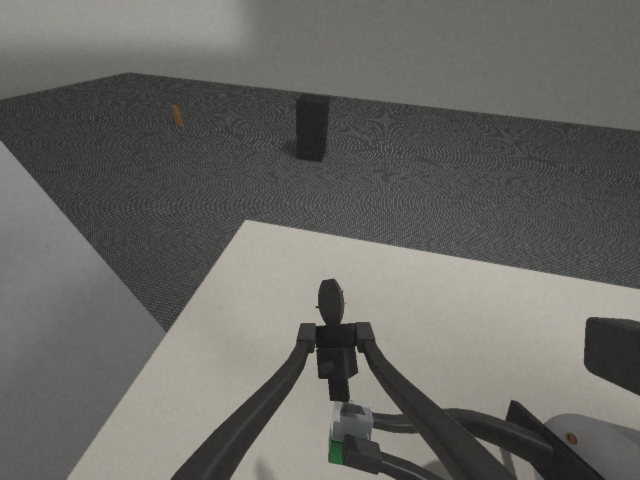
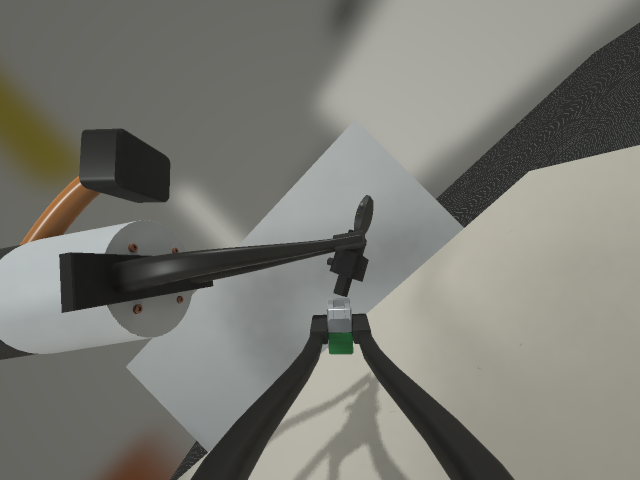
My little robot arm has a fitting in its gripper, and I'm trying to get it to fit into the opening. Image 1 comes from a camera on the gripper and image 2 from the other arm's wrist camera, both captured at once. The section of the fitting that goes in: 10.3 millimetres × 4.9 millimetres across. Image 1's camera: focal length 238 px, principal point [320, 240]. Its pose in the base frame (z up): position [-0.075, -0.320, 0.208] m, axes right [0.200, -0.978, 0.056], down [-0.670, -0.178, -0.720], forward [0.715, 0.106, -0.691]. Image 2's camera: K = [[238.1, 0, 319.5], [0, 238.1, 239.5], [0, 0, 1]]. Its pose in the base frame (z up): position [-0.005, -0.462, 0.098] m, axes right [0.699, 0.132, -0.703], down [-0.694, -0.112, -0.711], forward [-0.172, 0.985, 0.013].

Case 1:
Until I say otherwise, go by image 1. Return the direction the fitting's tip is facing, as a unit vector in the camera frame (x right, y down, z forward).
[0.09, 0.94, -0.32]
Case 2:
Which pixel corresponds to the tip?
[341, 400]
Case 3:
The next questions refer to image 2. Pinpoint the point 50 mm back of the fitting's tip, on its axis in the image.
[365, 213]
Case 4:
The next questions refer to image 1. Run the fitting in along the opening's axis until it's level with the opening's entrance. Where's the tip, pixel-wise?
[340, 404]
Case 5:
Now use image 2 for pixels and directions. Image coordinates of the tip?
[340, 295]
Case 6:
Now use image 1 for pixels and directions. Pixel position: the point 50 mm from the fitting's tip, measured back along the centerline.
[330, 297]
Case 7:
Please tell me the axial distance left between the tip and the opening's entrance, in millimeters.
2 mm
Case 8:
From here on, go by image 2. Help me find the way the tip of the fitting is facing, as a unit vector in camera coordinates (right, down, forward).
[-0.30, 0.94, -0.15]
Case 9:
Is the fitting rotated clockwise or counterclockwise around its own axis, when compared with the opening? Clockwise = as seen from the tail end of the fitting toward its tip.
clockwise
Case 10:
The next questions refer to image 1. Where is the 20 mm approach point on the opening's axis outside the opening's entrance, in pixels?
[358, 368]
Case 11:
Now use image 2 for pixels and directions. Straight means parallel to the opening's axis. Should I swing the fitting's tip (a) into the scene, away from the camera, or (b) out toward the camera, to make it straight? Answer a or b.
a
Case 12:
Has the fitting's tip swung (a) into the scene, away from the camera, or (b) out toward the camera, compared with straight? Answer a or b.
b
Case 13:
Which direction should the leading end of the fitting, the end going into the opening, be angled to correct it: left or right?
right
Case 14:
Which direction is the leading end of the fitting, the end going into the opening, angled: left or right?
left
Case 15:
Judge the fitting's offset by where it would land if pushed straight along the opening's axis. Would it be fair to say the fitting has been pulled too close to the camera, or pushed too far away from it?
pushed
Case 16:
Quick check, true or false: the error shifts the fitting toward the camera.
False
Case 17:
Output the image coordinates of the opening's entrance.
[338, 303]
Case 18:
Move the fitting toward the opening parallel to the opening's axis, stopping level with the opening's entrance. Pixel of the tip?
[340, 299]
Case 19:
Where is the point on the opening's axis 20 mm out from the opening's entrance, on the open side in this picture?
[336, 266]
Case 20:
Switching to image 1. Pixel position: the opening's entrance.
[352, 408]
